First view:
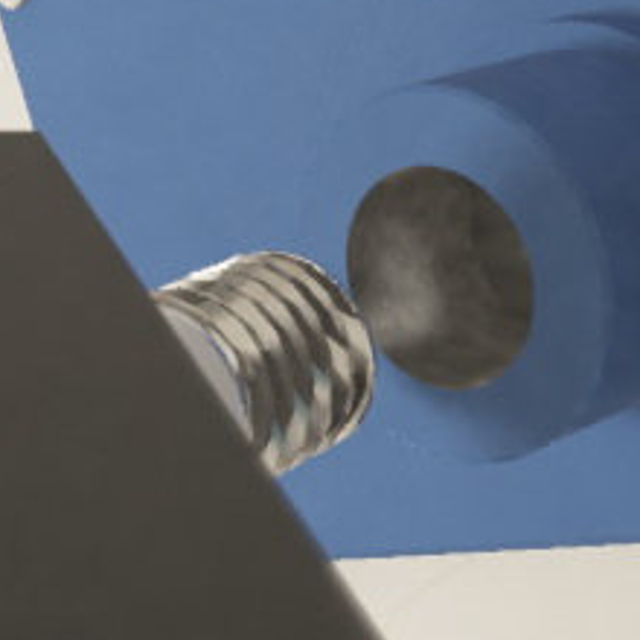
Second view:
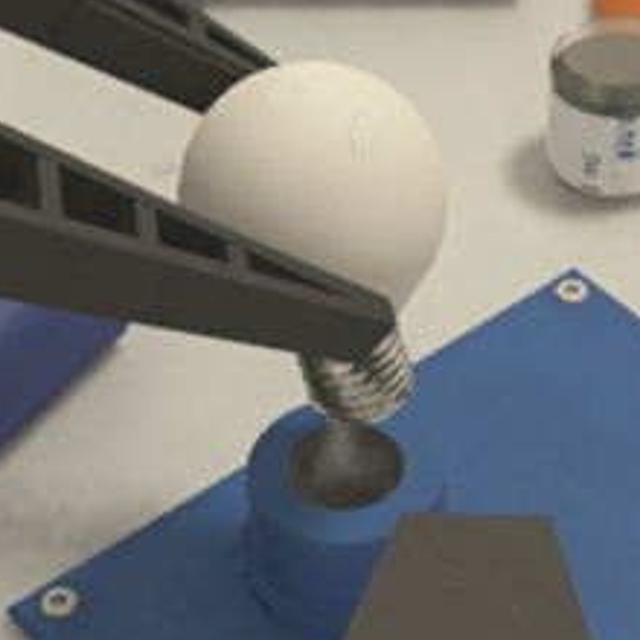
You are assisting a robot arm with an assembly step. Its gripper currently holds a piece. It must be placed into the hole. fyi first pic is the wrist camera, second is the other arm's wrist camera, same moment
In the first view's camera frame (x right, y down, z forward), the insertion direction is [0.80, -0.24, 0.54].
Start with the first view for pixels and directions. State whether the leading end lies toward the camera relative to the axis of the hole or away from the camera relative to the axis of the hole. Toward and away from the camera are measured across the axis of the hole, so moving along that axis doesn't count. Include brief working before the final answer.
The first view: leading end at [292, 346], hole at [435, 278]
The second view: leading end at [361, 389], hole at [345, 466]
Let g be the gap along the axis, d the offset away from the first view's camera, and s the offset downward in the first view
s ≈ 1.0 mm
In the first view it looks 10.1 mm out along the axis: 0.66 g + 0.75 d = 10.1
In the second view it looks 2.9 mm across the axis (right is positive): 0.77 d - 0.63 s = 2.9
Solving: g = 10.1 mm, d = 4.6 mm
Answer: Away

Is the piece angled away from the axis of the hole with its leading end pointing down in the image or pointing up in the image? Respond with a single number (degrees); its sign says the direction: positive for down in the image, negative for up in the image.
-4

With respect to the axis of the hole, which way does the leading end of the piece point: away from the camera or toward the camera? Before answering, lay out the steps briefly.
If it were straight, the piece would be seen about 46° from end-on
It's seen about 41° from end-on
Its rear end leans 46 - 41 = 5° toward the camera, so its leading end points away from the camera
Answer: Away

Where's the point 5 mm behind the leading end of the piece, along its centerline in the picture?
[246, 368]

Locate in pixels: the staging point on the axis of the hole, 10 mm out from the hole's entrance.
[334, 314]

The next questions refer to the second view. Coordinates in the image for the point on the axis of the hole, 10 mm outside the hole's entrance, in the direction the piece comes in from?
[340, 412]

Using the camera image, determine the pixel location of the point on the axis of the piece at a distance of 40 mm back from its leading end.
[300, 147]

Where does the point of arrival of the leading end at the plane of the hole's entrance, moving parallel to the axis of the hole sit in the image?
[365, 443]

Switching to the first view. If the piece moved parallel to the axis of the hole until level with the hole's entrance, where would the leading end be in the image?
[391, 310]

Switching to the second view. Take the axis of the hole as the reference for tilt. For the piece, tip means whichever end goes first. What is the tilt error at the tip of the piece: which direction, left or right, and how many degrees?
Right, 7°

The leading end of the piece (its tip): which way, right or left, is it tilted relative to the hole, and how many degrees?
Right, 7°

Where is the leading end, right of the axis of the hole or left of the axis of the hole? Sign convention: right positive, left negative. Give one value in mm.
2.9

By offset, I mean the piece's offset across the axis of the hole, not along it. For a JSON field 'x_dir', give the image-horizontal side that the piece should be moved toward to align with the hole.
left
